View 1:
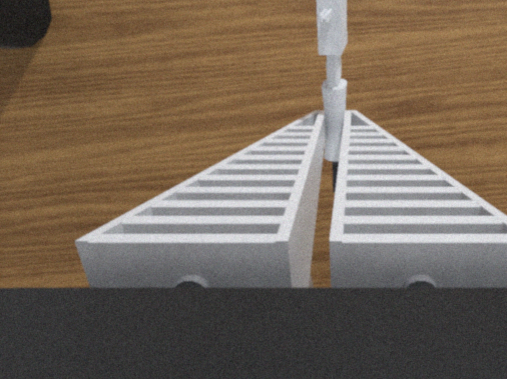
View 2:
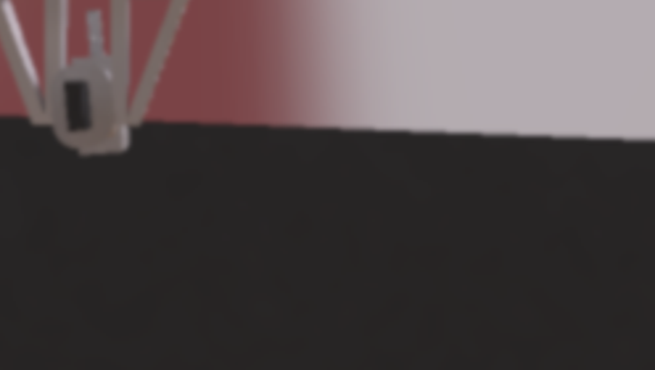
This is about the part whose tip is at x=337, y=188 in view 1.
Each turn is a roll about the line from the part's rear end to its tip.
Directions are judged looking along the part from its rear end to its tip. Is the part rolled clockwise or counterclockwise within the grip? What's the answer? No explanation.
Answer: clockwise

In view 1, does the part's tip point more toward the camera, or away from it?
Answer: away
